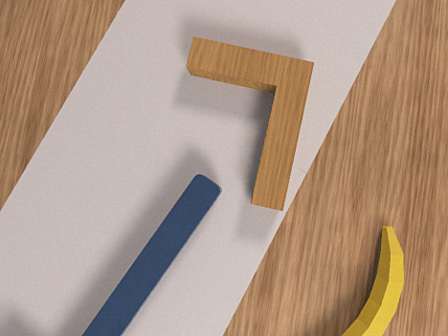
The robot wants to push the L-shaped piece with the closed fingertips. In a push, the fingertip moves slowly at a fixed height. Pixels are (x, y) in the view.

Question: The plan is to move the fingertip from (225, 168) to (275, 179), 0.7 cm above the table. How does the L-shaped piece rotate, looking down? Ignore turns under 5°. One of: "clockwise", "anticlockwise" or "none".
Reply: anticlockwise
